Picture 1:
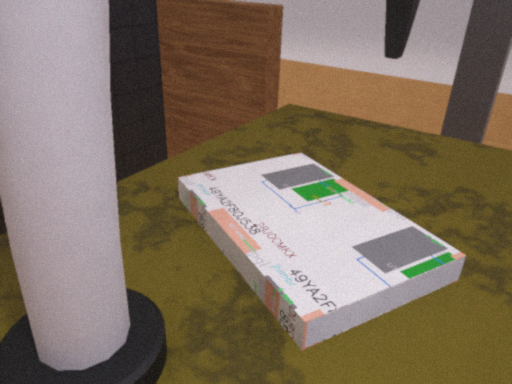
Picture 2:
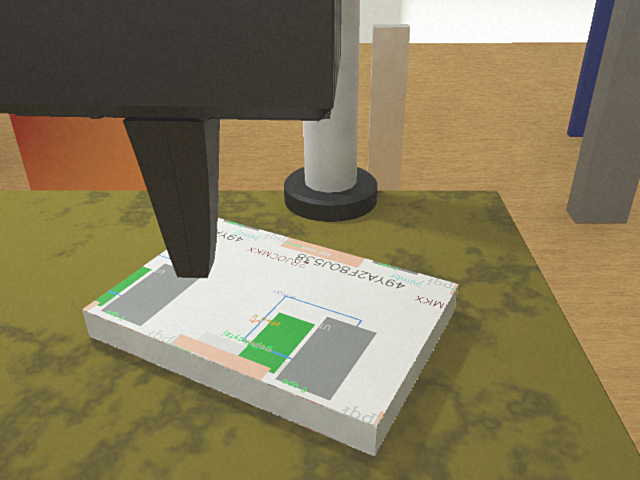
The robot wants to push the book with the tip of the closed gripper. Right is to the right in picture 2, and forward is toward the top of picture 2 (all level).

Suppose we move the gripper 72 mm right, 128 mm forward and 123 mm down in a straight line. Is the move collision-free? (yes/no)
no
